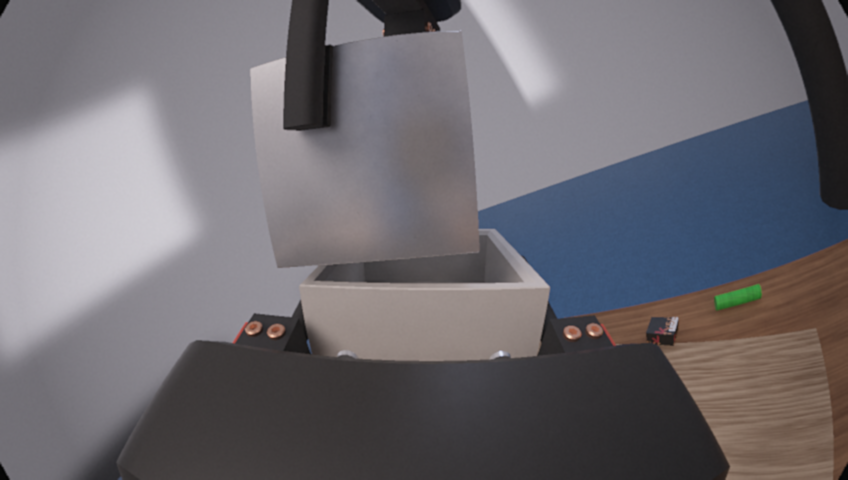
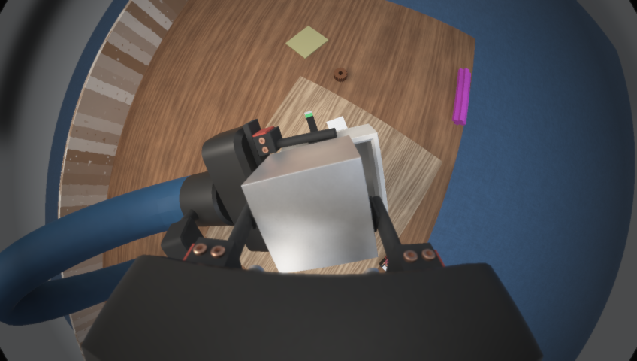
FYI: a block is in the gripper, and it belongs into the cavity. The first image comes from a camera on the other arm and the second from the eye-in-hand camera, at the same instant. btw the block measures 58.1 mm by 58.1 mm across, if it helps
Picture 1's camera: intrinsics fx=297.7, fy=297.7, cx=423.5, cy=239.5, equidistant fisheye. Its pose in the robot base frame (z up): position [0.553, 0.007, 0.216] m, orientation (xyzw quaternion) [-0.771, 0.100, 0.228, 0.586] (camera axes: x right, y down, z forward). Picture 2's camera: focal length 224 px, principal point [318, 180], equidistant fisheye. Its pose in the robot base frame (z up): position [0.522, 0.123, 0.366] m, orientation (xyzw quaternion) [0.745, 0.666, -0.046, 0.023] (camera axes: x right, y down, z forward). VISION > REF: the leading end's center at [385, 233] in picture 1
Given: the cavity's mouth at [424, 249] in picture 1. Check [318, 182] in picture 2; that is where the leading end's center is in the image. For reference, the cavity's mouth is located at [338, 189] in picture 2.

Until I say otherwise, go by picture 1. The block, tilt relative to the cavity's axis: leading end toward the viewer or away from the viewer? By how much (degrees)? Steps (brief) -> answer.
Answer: Leading end at [385, 233]
50 mm back along its center line: [370, 94]
If it were straight, that would be at [384, 93]
The difference has a component of 0.4 px toward the viewer
At about 0.67 px/mm, that's 0.4 / 0.67 = 0.6 mm
Its tail end leans asin(0.6 / 50) = 1° that way, so its leading end points away from the viewer
So: 1 degree away
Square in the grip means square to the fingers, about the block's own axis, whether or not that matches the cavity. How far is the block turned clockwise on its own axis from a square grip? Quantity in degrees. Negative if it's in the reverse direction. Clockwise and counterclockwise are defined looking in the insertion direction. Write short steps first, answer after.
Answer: Across its leading end, its midline runs from [311, 240] to [465, 226]
Square in the fingers, that would run from [320, 234] to [465, 232]
So it's rolled about 16° anticlockwise
So: -16
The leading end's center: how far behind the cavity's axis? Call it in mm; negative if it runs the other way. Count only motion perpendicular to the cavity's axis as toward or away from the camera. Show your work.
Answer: Picture 1: leading end at [385, 233], cavity at [424, 249]
Picture 2: leading end at [318, 182], cavity at [338, 189]
Let g be the gap along the axis, d the offset away from picture 1's camera, and s the offset to the right in picture 1
s ≈ -15.1 mm
In picture 1 it looks 5.6 mm out along the axis: 0.96 g + 0.29 d + 0.02 s = 5.6
In picture 2 it looks -13.2 mm across the axis (right is positive): 0.99 d + 0.14 s = -13.2
Solving: g = 9.5 mm, d = -11.2 mm
So: -11.2
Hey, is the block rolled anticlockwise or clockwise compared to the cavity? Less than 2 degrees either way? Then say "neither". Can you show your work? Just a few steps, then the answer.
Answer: Across its leading end, its midline runs from [311, 240] to [465, 226]
Matched to the cavity, that would run from [311, 240] to [465, 226]
So it's rolled about 0°
So: neither
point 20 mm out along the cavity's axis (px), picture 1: [425, 200]
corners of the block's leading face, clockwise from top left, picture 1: [277, 268], [332, 223], [456, 211], [479, 252]
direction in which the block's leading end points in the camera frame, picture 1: [0.09, 0.96, 0.28]
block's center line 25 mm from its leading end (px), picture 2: [317, 196]
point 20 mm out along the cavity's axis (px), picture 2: [340, 202]
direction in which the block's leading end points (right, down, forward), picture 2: [0.04, -0.36, 0.93]
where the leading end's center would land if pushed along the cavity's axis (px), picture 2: [318, 176]
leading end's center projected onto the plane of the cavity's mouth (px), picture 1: [385, 258]
